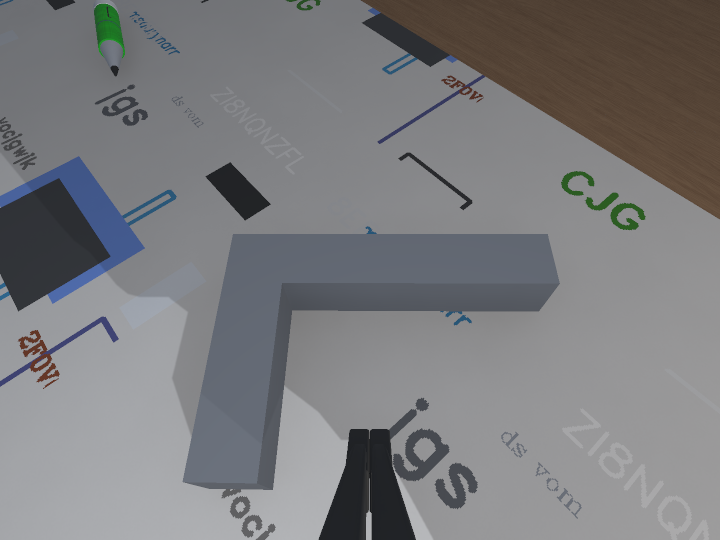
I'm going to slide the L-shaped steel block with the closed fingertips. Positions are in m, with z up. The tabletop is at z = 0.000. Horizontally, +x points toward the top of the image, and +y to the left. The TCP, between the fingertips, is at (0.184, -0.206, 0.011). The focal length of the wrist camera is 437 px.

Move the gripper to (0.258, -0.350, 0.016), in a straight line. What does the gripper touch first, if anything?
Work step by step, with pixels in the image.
Path of the gripper's tip: (369, 446) to (683, 271)
Height above the table: 0.011 m to 0.016 m
Nothing is in the way.
Answer: Nothing
